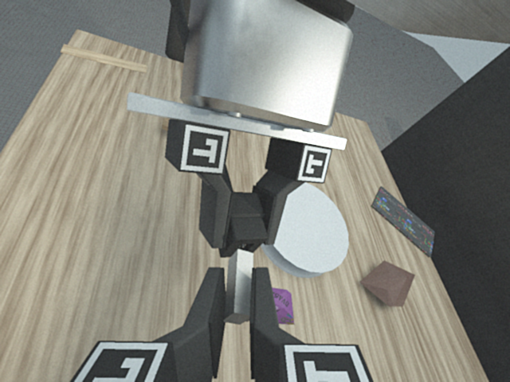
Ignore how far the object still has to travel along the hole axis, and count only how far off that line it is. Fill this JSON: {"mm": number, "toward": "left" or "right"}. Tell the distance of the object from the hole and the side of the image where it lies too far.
{"mm": 2.0, "toward": "left"}

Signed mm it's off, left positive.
2.0 mm

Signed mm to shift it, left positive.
-2.0 mm

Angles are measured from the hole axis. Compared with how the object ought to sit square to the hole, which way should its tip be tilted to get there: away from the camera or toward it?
Toward it

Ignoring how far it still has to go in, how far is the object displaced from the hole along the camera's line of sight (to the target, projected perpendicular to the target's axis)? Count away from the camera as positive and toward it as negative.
-10.7 mm

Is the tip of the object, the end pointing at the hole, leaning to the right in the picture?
Yes

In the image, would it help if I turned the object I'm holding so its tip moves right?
No

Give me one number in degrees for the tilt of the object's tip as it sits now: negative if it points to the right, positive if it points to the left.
-15°

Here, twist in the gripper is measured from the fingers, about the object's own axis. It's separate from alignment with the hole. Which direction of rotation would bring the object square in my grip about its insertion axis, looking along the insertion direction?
Counterclockwise
